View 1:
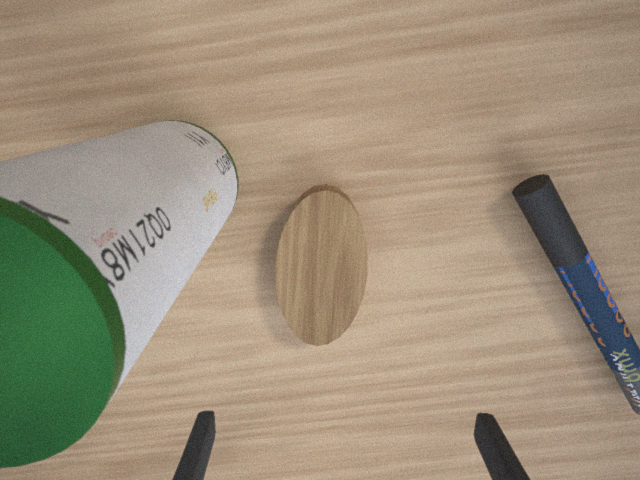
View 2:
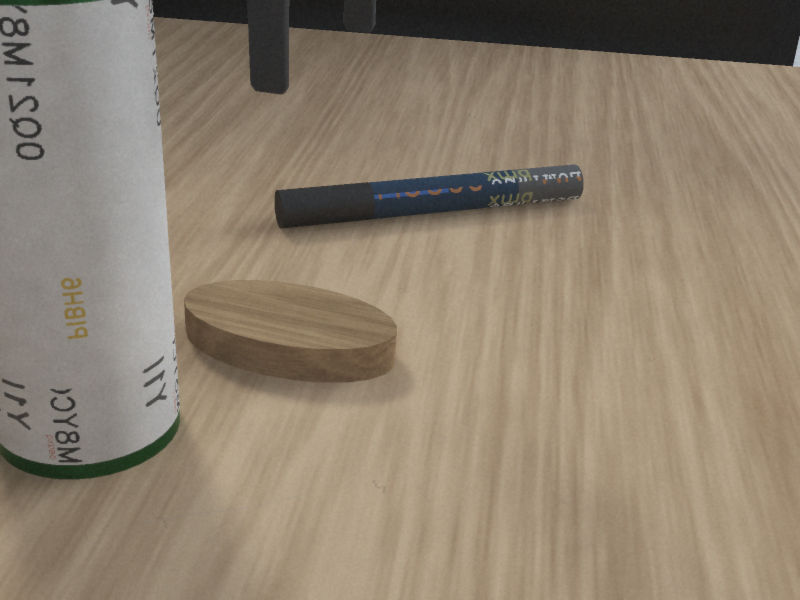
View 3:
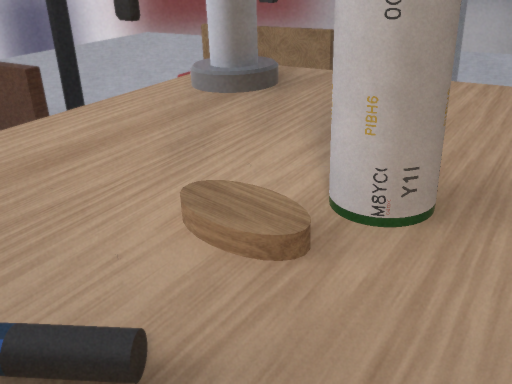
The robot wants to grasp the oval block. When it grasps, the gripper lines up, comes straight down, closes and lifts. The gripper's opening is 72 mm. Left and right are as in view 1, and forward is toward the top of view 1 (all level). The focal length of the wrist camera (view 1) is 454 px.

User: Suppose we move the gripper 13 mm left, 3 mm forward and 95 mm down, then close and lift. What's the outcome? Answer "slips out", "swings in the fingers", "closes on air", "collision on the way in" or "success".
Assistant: success

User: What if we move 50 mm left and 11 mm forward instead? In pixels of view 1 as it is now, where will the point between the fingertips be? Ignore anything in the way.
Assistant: (158, 390)

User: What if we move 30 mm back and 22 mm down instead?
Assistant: (340, 448)

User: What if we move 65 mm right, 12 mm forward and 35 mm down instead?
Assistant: (530, 322)
